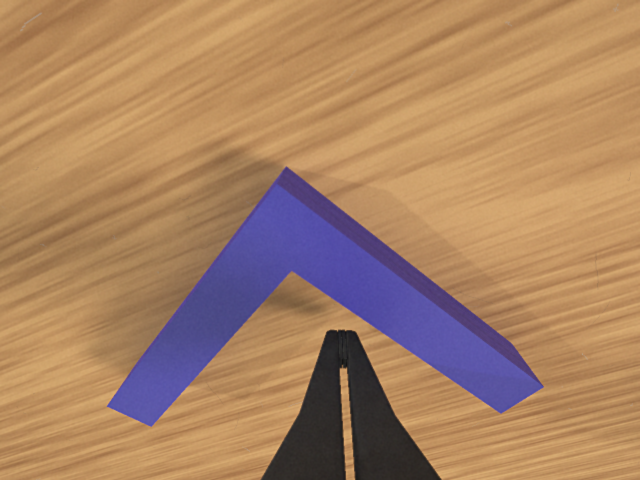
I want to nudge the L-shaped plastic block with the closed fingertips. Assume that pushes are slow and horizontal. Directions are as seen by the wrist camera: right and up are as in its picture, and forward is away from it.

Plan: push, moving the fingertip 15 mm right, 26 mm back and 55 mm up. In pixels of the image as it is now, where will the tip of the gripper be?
(385, 205)

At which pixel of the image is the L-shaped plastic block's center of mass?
(309, 311)

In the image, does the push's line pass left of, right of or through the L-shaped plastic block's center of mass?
Right of it

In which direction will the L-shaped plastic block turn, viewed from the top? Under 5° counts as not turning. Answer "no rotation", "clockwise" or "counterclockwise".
counterclockwise

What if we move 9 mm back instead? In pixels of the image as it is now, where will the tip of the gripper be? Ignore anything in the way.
(342, 340)
